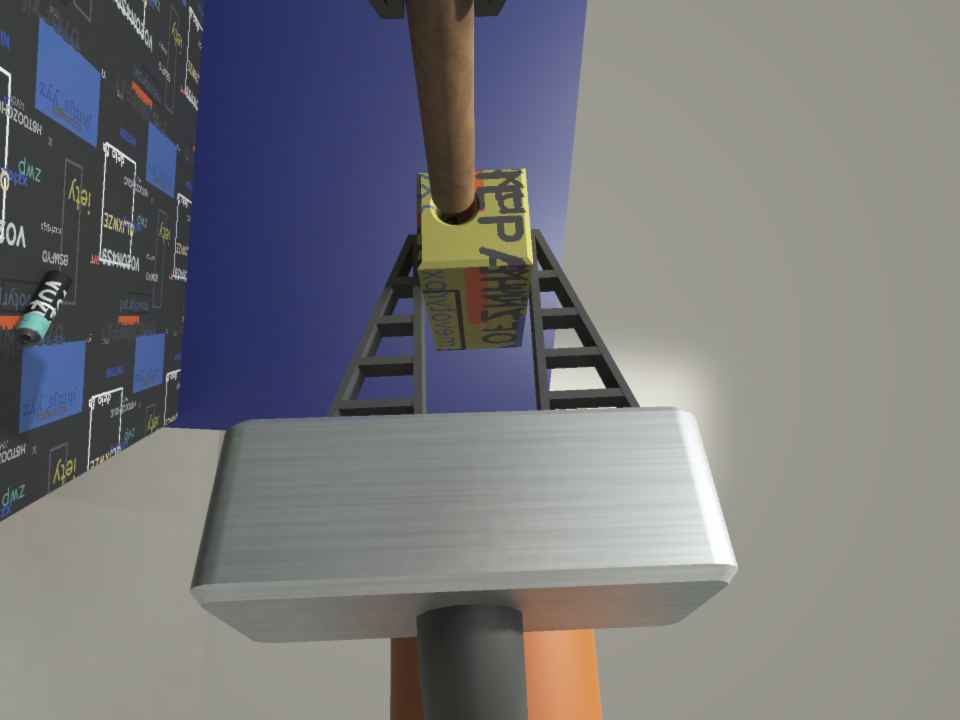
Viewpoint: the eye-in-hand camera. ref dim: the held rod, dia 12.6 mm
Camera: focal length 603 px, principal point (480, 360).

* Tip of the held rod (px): (452, 193)
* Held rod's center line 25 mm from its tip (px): (449, 140)
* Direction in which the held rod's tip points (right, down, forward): [-0.01, 0.27, 0.96]
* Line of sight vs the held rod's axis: 31°

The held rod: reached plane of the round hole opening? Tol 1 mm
No
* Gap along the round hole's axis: 16 mm
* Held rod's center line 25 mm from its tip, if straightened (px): (447, 134)
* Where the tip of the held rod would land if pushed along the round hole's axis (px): (455, 223)

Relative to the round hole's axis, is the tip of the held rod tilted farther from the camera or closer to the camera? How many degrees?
4° farther

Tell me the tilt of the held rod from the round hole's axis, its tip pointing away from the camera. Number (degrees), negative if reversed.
4

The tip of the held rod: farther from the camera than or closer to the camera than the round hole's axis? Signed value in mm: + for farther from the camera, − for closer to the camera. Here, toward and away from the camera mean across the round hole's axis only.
-7

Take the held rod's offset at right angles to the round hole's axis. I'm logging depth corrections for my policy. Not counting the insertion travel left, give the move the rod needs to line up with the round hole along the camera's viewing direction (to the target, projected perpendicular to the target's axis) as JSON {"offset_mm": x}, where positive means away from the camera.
{"offset_mm": 7}

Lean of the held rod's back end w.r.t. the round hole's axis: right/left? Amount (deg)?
1° right
